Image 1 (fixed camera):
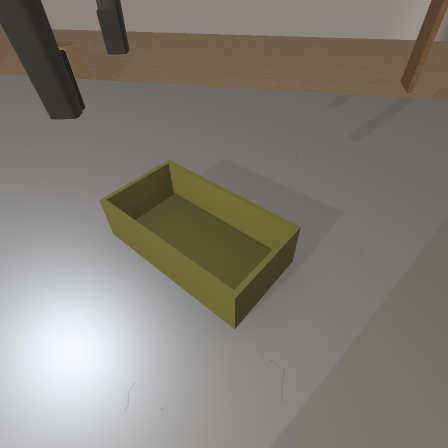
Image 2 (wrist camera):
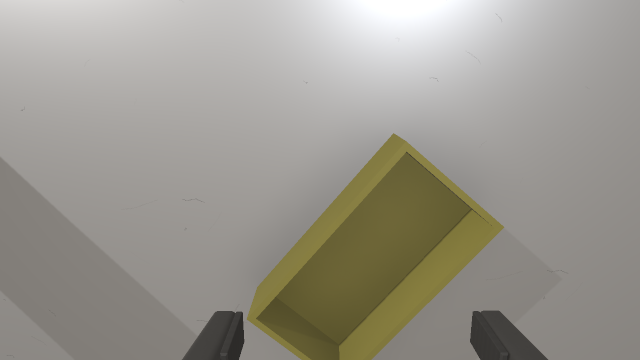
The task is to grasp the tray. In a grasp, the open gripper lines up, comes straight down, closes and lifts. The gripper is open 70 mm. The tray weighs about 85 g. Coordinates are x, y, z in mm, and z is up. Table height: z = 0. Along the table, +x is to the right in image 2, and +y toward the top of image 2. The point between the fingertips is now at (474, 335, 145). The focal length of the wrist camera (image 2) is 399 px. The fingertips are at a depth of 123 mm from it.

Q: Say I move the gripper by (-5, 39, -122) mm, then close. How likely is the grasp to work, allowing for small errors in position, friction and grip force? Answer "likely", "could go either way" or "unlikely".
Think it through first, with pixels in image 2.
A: Open fingertips: (272, 145) and (392, 144)
Their height above the table: 24 mm
Way in: a finger hits the tray at (397, 150).
Answer: unlikely

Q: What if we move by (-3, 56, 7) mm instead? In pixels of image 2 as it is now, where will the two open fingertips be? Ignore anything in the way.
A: (219, 151) and (488, 150)

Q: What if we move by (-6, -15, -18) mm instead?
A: (239, 334) and (432, 334)

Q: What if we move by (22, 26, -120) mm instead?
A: (318, 168) and (437, 168)

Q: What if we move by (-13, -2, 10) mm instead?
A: (192, 353) and (438, 353)
